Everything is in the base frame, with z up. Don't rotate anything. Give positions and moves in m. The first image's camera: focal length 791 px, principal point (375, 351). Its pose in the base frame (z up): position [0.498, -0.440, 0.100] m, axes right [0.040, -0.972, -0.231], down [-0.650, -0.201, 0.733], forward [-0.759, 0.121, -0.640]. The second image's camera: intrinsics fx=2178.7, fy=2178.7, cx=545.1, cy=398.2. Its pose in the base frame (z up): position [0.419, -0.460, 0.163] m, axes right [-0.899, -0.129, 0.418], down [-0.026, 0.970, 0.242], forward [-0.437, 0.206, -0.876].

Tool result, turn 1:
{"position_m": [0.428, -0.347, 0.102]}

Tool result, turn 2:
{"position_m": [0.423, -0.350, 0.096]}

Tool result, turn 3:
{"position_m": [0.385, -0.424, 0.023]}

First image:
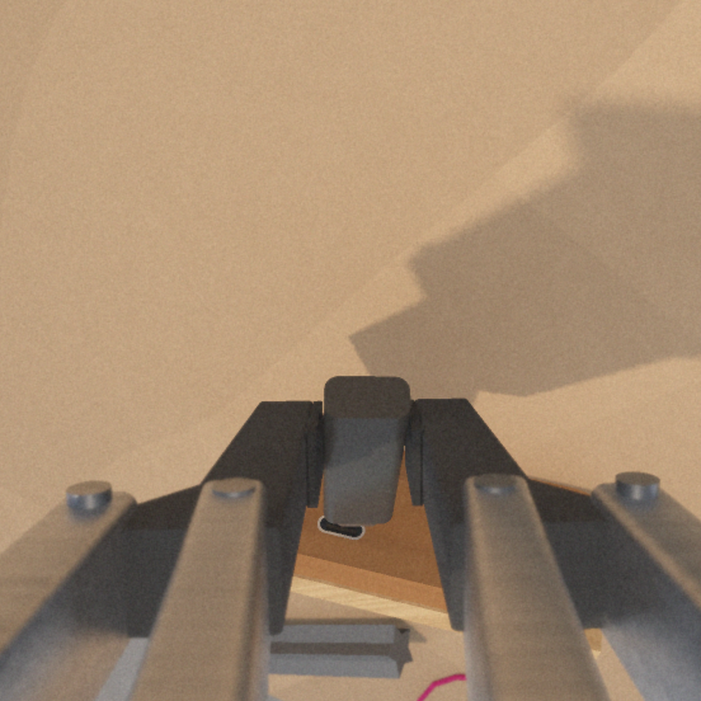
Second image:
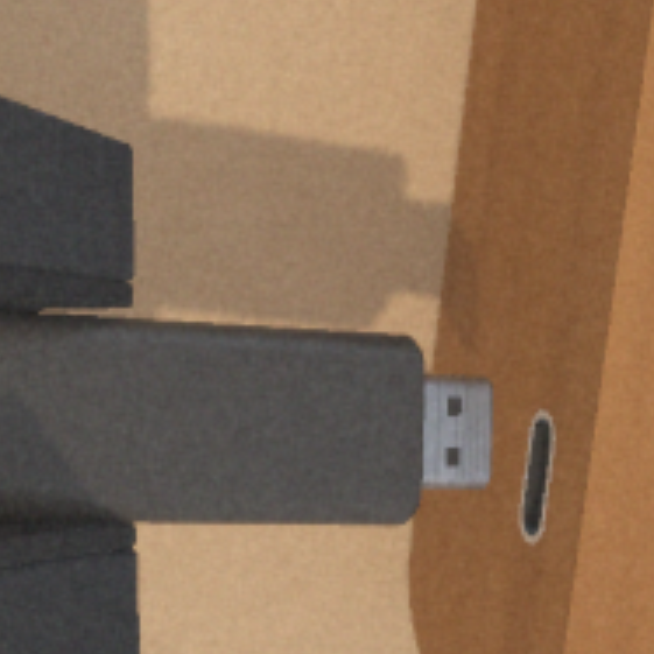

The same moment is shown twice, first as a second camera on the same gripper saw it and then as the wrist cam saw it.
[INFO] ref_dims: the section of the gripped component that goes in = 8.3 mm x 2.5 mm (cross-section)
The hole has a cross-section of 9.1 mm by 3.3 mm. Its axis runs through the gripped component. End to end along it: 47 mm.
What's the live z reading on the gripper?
0.023 m

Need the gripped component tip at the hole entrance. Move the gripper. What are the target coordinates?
[0.380, -0.421, 0.023]

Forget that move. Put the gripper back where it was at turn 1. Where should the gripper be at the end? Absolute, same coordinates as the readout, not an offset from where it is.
[0.428, -0.347, 0.102]
